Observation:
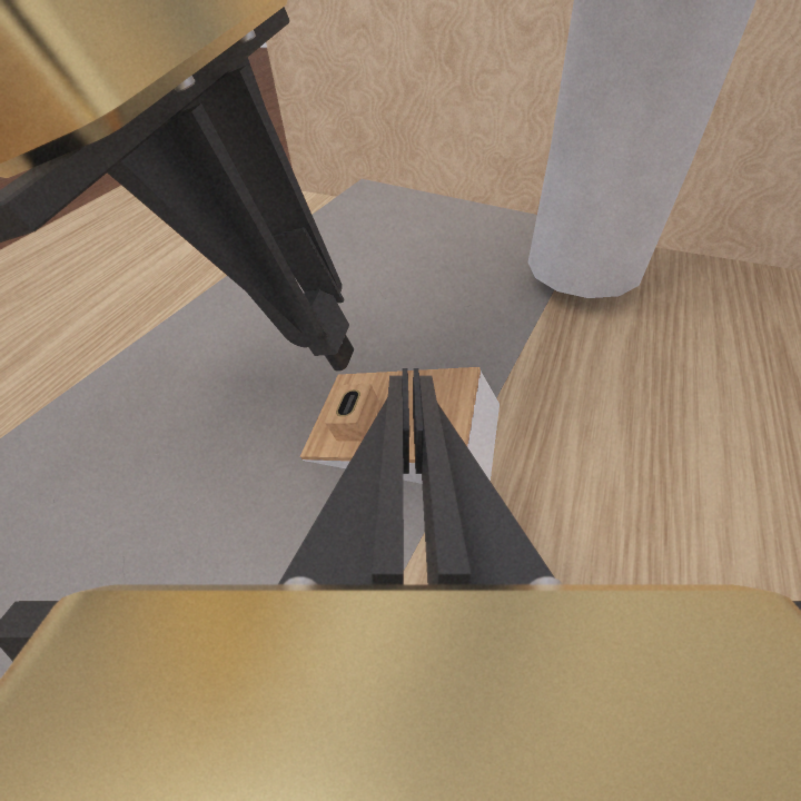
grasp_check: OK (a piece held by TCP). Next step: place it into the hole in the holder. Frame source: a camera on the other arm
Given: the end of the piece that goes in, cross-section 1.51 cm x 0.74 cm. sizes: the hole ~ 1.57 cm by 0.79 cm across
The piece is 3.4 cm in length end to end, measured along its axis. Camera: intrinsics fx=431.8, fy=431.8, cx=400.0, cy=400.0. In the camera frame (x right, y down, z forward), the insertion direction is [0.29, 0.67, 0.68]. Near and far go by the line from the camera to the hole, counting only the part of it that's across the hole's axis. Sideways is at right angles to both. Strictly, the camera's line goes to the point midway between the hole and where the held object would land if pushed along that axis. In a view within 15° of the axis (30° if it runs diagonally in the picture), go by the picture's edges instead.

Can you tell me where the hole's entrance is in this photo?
(348, 402)
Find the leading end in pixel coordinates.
(344, 358)
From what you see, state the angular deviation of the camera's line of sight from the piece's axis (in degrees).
52
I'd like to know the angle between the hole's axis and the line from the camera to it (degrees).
50
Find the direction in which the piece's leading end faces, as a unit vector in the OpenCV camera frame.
[0.33, 0.61, 0.72]
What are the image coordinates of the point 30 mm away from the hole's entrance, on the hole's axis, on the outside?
(322, 357)
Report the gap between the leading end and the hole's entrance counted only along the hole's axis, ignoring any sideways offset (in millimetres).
24.6
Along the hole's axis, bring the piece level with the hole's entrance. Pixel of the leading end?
(363, 396)
